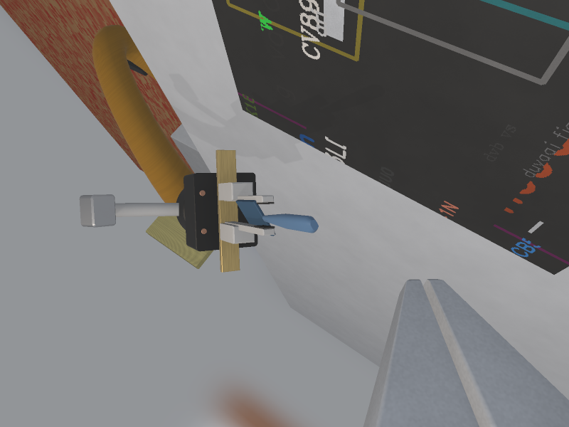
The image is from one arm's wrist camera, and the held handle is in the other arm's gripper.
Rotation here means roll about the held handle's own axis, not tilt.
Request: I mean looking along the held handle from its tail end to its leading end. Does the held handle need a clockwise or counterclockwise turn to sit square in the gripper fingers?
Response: Counterclockwise
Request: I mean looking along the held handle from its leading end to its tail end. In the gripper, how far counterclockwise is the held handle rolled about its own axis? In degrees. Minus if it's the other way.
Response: 30
